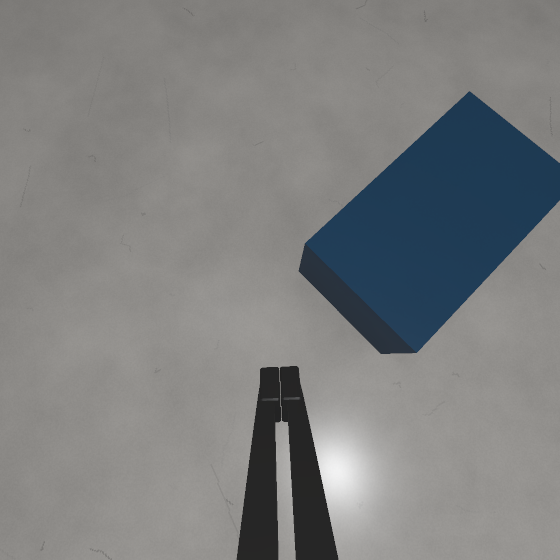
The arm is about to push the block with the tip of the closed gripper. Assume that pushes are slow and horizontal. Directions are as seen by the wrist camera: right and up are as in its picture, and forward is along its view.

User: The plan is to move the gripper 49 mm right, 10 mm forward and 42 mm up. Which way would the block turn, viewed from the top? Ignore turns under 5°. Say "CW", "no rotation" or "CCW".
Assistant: no rotation
